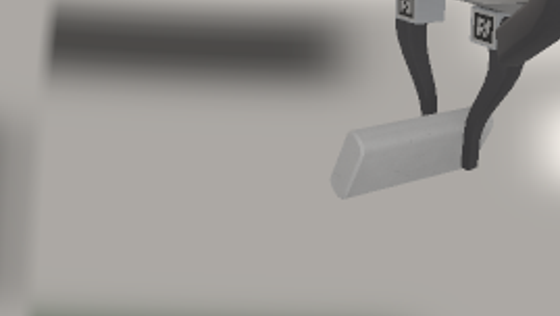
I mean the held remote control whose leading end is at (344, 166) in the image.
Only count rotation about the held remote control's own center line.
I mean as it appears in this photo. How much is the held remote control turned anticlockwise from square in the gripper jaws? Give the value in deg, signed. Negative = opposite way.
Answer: -27
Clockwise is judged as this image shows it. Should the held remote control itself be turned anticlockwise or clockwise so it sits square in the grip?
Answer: anticlockwise
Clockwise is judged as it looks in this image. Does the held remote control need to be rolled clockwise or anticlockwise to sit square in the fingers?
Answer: anticlockwise
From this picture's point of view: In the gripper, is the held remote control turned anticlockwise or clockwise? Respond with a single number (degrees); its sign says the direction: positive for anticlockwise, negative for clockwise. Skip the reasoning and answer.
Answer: -27
